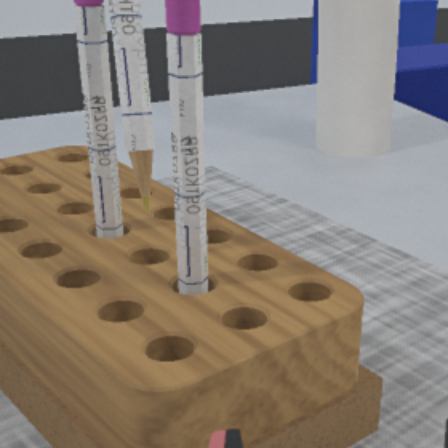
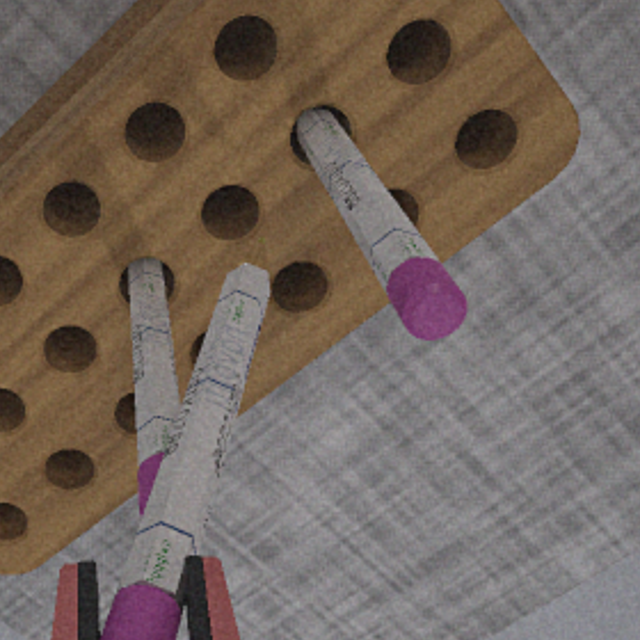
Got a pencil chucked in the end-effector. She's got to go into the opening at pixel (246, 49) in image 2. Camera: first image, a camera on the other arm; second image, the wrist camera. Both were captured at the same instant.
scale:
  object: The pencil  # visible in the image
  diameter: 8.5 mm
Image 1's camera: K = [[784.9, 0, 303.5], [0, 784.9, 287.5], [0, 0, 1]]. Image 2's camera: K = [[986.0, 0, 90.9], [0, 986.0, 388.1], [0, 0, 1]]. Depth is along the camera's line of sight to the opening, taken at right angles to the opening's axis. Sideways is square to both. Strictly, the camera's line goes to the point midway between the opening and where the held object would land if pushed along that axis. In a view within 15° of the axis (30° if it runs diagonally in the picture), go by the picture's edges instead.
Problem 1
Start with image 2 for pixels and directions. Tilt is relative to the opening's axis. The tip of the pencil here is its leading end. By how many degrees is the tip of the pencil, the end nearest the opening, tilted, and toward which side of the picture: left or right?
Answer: 16.6° to the right
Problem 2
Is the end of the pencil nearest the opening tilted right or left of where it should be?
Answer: right
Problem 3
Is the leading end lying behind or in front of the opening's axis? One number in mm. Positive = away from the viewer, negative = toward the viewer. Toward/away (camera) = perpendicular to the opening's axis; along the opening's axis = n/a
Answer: 30.4
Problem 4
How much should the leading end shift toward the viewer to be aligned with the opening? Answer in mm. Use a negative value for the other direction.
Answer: 30.4
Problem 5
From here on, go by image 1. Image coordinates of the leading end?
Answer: (147, 211)
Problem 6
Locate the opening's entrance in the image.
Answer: (257, 260)
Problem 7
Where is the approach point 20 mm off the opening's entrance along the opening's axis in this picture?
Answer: (257, 199)
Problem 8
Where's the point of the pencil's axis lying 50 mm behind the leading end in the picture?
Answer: (127, 33)
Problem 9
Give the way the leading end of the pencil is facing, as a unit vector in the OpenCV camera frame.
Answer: [0.06, 0.97, 0.22]
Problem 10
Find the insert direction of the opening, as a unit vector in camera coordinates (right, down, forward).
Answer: [-0.03, 0.88, 0.48]
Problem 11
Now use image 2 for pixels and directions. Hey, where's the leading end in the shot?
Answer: (262, 237)
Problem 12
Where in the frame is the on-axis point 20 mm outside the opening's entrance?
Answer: (260, 74)
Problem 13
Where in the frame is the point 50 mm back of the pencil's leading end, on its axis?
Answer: (217, 384)
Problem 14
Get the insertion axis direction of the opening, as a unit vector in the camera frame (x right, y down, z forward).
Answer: [0.01, -0.51, 0.86]
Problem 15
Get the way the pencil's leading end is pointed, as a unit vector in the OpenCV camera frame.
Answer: [0.28, -0.58, 0.77]
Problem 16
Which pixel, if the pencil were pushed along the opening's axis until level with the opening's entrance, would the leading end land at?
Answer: (252, 208)
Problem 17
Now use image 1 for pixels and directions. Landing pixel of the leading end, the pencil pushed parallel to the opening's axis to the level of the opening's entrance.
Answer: (150, 260)
